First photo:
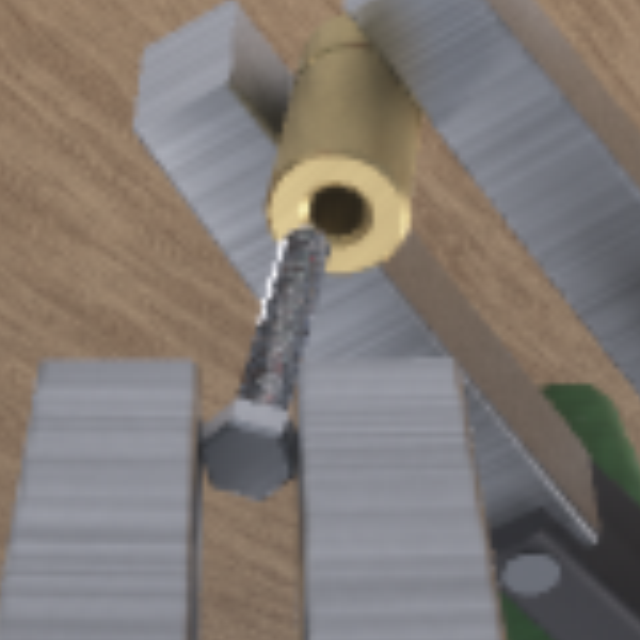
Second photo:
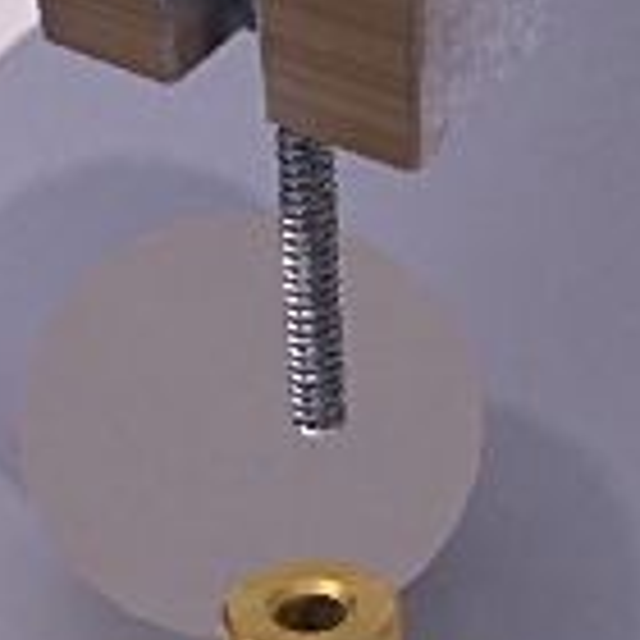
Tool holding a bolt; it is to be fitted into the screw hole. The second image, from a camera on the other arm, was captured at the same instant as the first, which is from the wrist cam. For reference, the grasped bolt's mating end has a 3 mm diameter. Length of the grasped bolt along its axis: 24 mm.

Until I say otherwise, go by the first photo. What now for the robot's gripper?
Move the bolt 1.5 mm right and 2.7 mm to the far side. Then push it straight in.
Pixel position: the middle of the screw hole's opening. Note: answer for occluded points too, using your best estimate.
(336, 215)
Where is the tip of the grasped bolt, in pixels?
(306, 246)
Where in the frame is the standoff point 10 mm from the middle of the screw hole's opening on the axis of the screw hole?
(322, 292)
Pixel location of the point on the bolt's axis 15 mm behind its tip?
(271, 374)
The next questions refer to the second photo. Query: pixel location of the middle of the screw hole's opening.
(310, 605)
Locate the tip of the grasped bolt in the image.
(319, 423)
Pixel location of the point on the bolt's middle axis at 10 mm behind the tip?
(310, 248)
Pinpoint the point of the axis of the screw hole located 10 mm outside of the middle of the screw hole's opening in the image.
(304, 445)
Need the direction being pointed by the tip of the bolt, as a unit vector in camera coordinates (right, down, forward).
[0.04, 0.96, 0.26]
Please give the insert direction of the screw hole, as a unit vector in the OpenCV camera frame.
[0.03, 0.96, 0.29]
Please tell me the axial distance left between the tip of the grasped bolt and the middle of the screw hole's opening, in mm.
9.5
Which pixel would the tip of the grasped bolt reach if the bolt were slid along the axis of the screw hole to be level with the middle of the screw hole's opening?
(323, 572)
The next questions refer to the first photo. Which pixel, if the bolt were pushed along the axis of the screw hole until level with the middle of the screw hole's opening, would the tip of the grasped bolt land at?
(320, 175)
